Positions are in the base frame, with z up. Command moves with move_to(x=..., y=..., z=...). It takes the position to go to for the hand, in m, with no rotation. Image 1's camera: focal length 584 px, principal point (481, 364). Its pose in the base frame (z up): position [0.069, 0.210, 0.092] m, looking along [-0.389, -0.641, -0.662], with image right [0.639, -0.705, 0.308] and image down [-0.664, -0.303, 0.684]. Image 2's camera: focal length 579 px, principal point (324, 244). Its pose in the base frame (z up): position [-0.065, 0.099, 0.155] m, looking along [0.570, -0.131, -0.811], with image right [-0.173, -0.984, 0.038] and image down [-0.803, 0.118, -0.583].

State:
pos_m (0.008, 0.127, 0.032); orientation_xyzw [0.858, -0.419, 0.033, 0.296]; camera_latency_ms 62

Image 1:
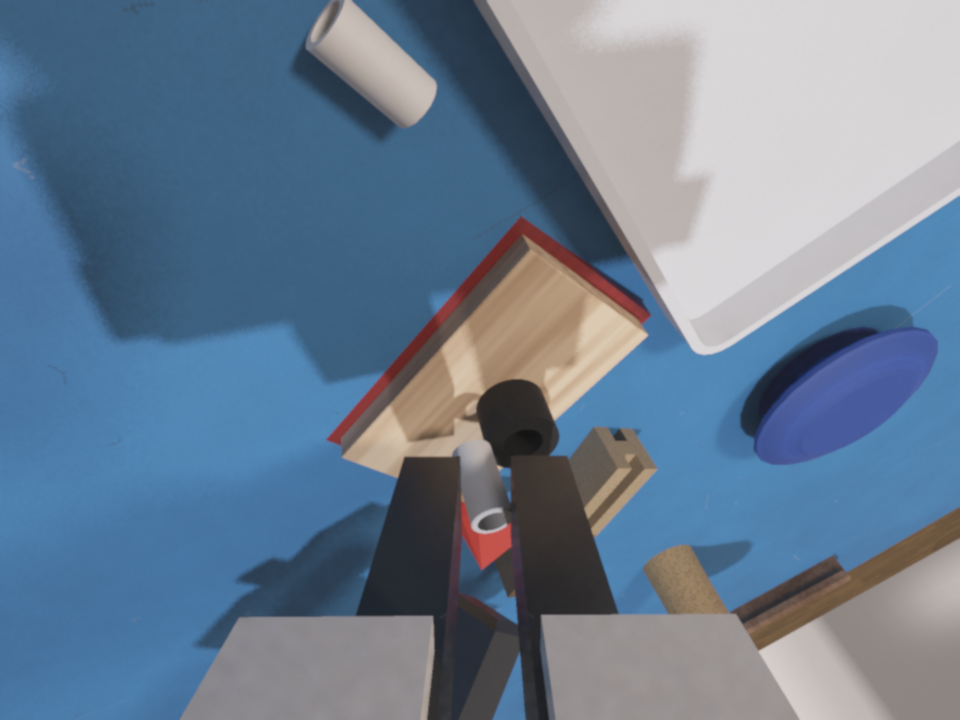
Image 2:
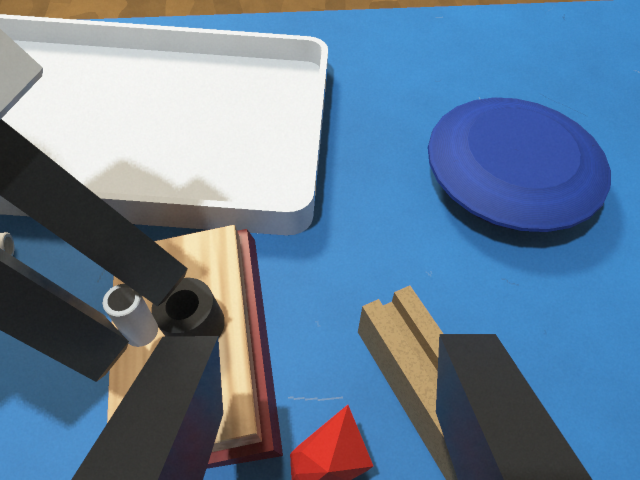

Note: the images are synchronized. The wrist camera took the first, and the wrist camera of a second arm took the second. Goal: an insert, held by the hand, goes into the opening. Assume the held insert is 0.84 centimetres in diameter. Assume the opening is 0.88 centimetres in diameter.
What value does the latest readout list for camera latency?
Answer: 62 ms
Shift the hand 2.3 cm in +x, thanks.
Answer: move_to(x=0.031, y=0.127, z=0.032)
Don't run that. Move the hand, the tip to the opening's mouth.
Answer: move_to(x=0.014, y=0.117, z=0.032)
